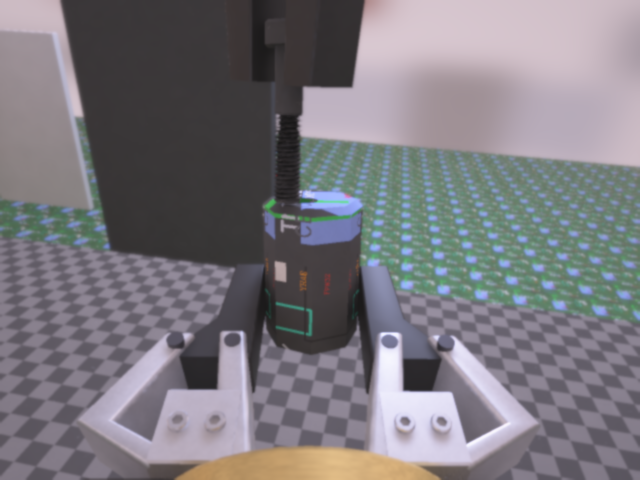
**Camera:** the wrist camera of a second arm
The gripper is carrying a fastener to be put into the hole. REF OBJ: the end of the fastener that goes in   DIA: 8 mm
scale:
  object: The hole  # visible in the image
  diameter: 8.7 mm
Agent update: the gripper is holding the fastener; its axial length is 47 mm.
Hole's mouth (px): [304, 200]
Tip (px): [287, 201]
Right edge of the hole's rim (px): [318, 200]
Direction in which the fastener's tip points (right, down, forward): [-0.04, 0.95, 0.30]
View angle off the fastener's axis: 78 degrees
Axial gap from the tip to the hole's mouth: 1.3 mm
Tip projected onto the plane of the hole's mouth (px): [287, 205]
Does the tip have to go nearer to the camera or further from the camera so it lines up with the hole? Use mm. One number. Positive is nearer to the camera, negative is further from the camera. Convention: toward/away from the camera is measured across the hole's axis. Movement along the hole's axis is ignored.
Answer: -6.9
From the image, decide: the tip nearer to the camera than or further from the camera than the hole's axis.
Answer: Nearer
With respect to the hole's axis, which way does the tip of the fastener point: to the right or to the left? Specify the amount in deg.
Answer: Left, 1 degree
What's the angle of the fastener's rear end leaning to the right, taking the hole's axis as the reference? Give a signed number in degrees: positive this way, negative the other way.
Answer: +1
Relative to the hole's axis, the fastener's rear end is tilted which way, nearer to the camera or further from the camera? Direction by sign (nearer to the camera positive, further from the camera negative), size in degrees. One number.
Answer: -1
